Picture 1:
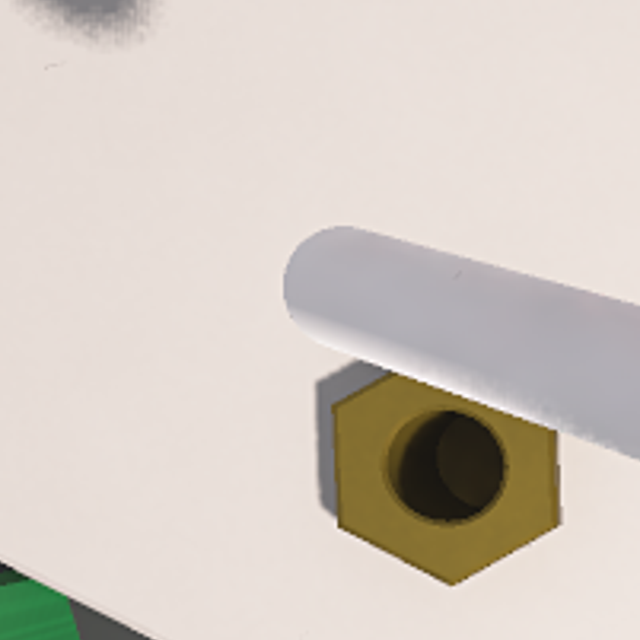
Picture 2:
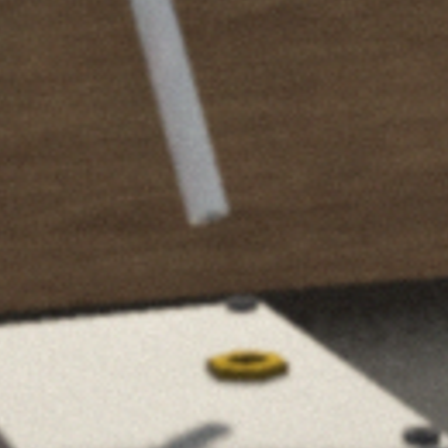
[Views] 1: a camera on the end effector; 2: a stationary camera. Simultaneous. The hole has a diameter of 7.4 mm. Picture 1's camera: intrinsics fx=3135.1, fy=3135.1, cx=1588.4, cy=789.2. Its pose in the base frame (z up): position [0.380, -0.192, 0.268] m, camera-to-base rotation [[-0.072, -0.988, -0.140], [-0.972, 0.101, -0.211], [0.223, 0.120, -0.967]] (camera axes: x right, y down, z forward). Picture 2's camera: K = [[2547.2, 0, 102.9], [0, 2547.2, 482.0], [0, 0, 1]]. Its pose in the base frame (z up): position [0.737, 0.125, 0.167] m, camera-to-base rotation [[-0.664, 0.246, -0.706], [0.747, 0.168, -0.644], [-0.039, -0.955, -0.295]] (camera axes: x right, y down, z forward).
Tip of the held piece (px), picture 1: (346, 288)
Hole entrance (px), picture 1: (445, 465)
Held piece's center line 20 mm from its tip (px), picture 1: (474, 329)
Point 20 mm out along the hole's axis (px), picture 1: (401, 472)
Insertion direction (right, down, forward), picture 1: [-0.22, -0.12, 0.97]
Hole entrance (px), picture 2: (247, 359)
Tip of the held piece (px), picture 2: (208, 216)
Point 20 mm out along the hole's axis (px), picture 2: (244, 253)
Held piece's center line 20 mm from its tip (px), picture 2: (180, 112)
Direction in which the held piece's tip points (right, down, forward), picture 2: [0.25, 0.96, -0.13]
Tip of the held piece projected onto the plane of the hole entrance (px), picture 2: (213, 371)
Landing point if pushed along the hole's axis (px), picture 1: (416, 303)
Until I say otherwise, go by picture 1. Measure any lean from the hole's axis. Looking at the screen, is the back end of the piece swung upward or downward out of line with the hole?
downward
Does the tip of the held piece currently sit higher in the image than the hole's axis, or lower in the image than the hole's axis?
Higher
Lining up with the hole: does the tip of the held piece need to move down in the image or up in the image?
Down
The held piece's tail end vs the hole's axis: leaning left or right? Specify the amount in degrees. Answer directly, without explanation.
26° right
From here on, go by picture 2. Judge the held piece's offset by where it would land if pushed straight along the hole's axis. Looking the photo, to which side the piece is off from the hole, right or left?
Left
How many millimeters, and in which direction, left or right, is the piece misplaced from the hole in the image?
6.4 mm, left
